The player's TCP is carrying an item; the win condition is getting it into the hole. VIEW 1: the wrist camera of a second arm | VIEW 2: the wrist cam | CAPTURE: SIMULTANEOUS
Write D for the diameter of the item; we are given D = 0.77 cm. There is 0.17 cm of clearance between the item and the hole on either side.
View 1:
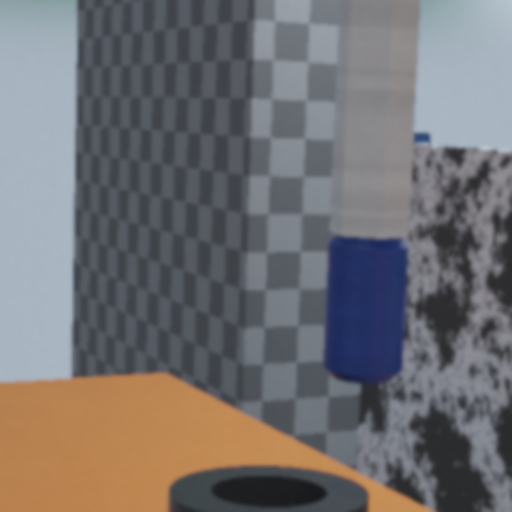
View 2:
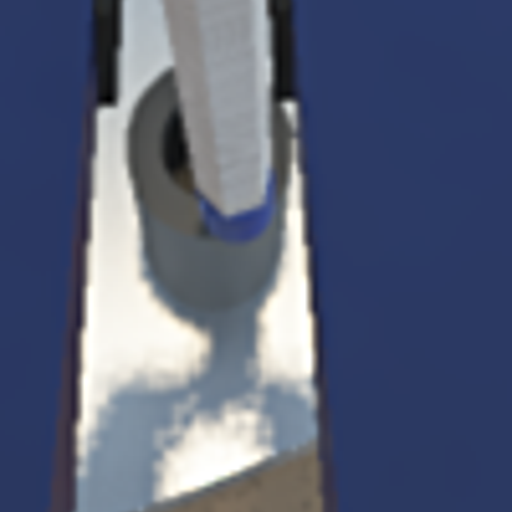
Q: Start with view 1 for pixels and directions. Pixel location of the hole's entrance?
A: (269, 490)

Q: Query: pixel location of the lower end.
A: (362, 377)

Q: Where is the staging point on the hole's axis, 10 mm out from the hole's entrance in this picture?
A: (272, 387)

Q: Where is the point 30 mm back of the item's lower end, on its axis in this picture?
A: (376, 61)

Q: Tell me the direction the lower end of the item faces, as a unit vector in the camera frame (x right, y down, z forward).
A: [-0.04, 0.99, 0.15]

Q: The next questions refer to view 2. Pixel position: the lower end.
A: (237, 205)

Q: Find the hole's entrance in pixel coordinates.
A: (209, 144)

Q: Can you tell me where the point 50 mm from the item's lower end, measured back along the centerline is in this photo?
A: (223, 77)

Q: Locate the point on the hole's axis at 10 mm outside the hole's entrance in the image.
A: (208, 122)

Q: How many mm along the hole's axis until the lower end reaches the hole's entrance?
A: 10.8 mm

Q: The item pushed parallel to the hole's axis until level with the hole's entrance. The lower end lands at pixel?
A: (237, 226)

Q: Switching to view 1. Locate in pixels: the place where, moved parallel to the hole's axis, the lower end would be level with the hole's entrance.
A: (357, 486)

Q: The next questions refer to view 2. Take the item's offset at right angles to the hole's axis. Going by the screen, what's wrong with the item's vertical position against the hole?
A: It's low

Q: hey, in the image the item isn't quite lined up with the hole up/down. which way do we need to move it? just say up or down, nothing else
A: up

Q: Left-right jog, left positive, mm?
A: 3.0 mm

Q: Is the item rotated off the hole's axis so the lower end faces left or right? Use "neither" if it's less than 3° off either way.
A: neither

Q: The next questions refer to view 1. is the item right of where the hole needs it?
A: yes
